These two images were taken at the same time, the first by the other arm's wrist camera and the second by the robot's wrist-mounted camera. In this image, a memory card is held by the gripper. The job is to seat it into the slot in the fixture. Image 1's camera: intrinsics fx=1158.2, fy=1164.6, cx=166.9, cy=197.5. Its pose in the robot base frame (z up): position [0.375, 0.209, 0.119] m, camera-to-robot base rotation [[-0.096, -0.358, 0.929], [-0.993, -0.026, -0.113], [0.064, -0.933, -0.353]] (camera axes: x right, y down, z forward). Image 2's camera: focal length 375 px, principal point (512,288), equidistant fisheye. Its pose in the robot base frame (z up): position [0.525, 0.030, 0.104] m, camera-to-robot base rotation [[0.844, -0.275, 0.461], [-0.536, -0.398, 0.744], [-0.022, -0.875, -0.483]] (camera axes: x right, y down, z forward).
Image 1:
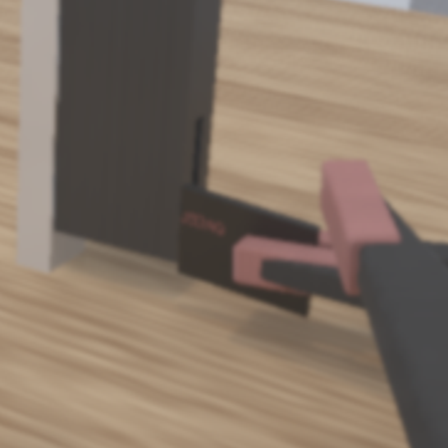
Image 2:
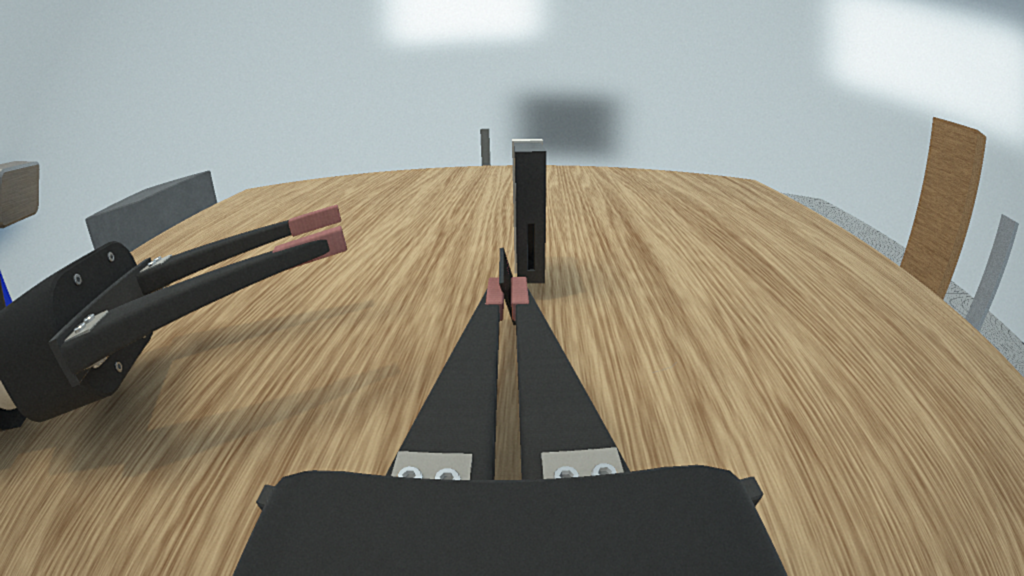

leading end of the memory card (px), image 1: (180,228)
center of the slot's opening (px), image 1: (196,171)
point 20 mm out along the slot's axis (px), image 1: (276,189)
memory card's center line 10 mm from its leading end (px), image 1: (221,242)
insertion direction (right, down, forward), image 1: [-0.89, -0.21, 0.40]
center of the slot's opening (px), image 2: (530,247)
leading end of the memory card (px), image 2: (508,267)
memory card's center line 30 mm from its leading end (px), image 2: (508,302)
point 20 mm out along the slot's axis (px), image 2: (533,264)
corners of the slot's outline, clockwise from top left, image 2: (527,224), (534,224), (534,270), (527,270)
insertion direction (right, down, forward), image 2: [0.00, -0.48, 0.88]
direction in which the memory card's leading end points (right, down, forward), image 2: [-0.02, -0.55, 0.83]
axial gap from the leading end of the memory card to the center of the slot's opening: 2.5 mm
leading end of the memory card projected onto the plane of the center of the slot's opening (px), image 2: (508,265)
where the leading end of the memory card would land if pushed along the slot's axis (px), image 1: (170,226)

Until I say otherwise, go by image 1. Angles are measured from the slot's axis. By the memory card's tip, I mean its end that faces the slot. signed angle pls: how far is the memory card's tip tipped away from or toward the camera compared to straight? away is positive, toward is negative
-2.5°

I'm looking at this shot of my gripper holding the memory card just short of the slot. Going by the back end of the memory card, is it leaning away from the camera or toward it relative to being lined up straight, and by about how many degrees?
Away from the camera, 2.5°

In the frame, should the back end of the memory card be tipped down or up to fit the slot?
up

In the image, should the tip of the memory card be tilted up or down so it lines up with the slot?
down

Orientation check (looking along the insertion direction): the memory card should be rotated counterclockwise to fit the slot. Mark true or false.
False

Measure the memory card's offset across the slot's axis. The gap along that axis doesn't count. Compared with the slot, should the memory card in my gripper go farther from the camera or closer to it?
It should go farther from the camera.

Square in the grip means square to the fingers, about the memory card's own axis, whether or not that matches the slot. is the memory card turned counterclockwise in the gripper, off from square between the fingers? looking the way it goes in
yes

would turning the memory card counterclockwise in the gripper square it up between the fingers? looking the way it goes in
no

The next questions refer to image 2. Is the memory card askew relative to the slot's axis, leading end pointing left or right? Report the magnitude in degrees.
left, 0.6 degrees

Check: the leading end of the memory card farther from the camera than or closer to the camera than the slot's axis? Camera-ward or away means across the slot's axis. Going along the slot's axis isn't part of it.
farther

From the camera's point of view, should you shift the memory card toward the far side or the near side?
The near side

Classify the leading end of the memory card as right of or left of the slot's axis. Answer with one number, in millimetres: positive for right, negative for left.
-12.0

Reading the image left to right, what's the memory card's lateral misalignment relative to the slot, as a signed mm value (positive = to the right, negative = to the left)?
-12.0 mm
